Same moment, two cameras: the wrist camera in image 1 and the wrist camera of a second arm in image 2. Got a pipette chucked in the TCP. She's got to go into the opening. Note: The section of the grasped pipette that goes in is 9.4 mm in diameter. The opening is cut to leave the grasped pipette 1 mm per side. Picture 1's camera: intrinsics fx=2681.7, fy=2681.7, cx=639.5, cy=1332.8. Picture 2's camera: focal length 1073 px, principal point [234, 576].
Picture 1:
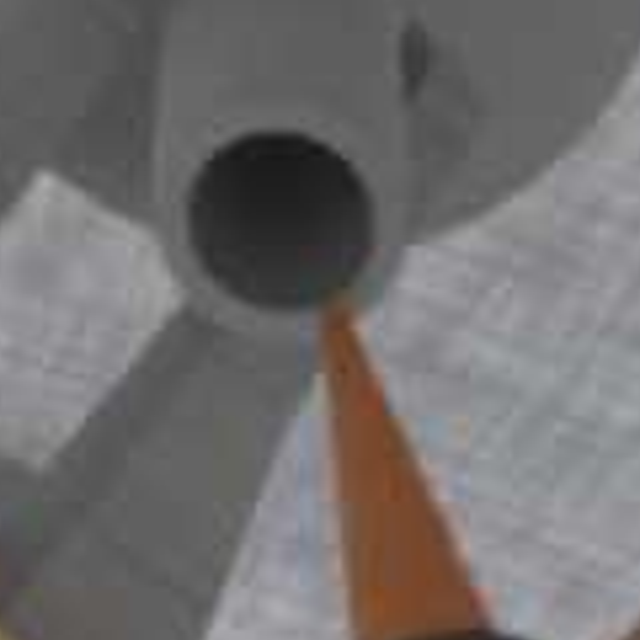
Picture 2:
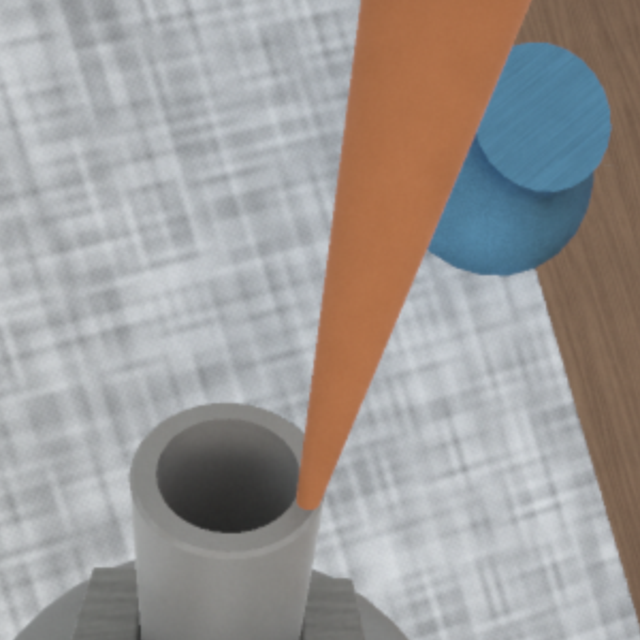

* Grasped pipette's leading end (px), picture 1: [334, 320]
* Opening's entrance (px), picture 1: [281, 224]
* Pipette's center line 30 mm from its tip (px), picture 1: [407, 584]
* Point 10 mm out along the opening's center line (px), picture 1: [281, 305]
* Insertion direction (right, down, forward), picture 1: [-0.09, -0.75, 0.66]
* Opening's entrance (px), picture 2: [228, 473]
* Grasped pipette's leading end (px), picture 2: [308, 501]
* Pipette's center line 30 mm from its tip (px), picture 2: [403, 145]
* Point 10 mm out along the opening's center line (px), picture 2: [232, 387]
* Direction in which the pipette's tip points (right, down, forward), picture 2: [-0.12, 0.60, 0.79]
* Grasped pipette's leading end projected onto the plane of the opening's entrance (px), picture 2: [307, 503]
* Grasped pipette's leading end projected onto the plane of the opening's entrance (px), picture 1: [334, 318]
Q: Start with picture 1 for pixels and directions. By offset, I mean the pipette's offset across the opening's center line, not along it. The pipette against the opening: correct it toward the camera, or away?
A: toward the camera
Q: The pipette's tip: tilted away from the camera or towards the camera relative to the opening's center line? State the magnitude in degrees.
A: Away, 1 degree
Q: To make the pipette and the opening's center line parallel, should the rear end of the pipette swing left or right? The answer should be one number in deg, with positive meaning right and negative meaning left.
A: -7
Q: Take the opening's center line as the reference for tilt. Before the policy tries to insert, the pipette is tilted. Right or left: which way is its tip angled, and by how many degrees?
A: Left, 7 degrees
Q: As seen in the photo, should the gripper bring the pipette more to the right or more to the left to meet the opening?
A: It should bring it more to the left.
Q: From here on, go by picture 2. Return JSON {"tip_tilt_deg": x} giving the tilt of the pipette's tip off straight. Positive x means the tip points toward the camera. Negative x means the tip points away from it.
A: {"tip_tilt_deg": 5}
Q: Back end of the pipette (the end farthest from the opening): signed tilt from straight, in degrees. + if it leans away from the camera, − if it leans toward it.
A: 5°
